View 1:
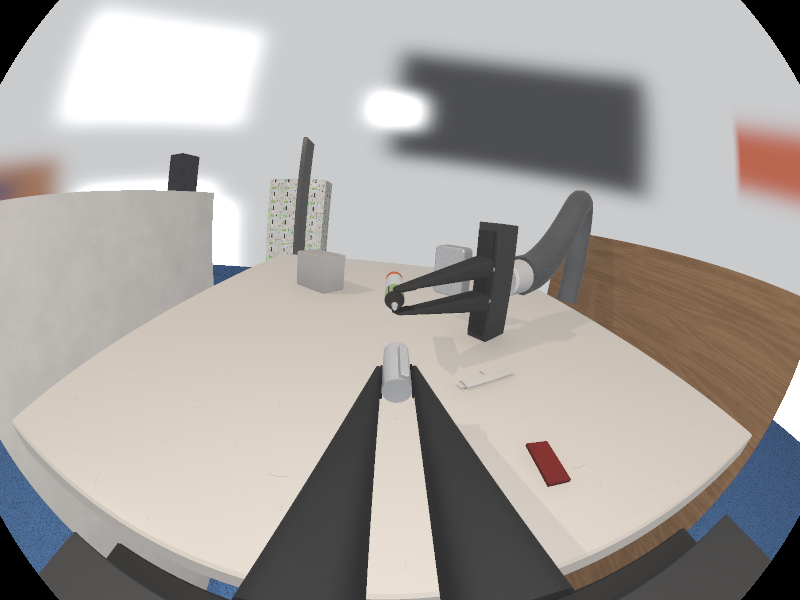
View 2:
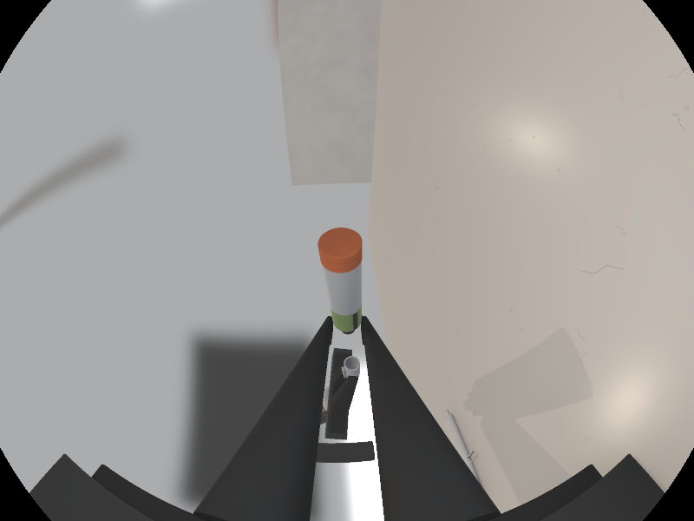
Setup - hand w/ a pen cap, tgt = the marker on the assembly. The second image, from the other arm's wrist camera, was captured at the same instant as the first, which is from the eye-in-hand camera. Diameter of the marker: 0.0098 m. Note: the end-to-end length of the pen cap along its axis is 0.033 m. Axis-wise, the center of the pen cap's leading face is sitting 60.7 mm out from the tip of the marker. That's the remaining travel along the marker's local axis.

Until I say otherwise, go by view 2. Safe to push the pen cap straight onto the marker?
Yes. It's lined up and straight, so guide it straight on.
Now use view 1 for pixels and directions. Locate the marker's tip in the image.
(394, 308)
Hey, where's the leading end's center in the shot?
(396, 352)
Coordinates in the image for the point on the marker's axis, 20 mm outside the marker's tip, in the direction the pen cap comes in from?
(394, 320)
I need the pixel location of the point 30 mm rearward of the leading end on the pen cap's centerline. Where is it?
(396, 387)
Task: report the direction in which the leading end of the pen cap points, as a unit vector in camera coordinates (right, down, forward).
[-0.02, -0.35, 0.94]
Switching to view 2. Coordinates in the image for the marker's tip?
(348, 332)
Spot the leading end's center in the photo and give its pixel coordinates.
(351, 363)
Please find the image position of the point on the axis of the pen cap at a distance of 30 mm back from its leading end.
(352, 372)
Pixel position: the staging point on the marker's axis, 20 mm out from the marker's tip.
(349, 344)
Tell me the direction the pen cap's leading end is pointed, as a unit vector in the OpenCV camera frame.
[-0.04, -0.67, -0.75]
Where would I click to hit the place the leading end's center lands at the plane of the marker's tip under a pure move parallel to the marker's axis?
(348, 332)
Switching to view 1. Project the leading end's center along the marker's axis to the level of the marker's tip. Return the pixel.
(395, 308)
